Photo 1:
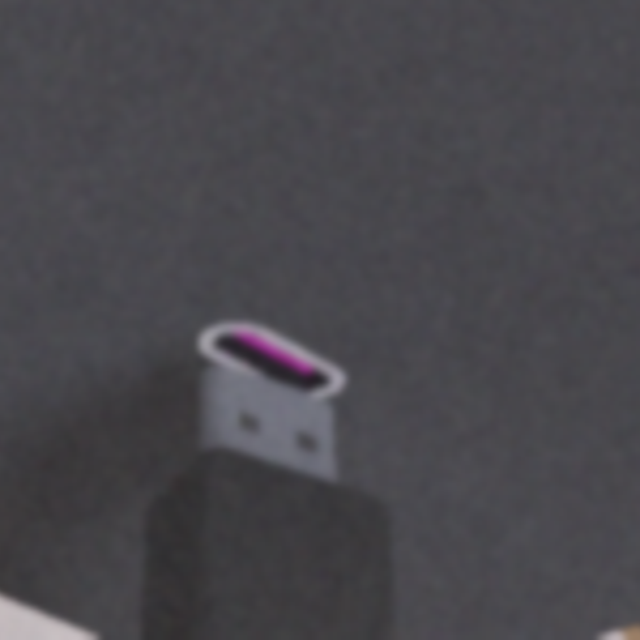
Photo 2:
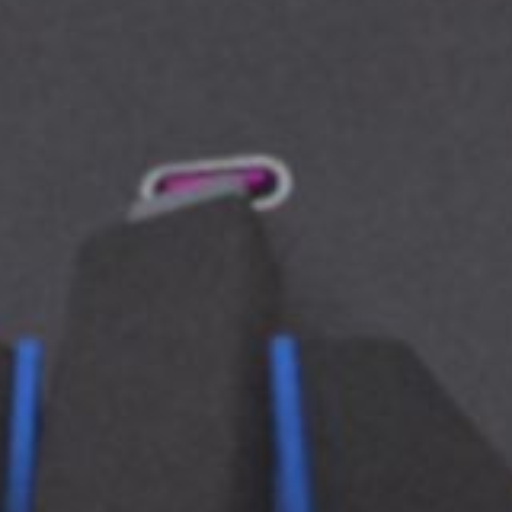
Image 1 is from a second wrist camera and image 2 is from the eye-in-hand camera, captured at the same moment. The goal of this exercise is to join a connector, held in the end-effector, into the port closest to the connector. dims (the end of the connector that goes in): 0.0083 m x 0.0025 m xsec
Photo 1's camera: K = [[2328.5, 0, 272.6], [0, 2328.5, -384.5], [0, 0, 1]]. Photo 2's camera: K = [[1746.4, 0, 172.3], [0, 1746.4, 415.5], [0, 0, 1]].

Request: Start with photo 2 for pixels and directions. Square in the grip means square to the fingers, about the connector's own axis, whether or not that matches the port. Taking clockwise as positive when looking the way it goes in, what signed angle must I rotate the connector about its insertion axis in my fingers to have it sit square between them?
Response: 21°

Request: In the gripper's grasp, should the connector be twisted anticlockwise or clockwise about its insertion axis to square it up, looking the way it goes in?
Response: Clockwise

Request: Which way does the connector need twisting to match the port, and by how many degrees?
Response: Clockwise, 15°

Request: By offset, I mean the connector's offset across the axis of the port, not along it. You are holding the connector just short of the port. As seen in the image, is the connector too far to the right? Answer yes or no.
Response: No

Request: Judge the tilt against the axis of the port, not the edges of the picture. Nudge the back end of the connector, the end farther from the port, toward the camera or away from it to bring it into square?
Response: Away from it

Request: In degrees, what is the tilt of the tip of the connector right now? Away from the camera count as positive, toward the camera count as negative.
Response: +5°

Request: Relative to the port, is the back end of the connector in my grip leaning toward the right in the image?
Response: No

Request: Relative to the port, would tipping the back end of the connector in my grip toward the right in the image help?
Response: Yes

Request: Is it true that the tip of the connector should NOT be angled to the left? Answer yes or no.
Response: no

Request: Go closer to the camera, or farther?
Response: Farther.

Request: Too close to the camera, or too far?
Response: Too close.

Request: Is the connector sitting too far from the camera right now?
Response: No
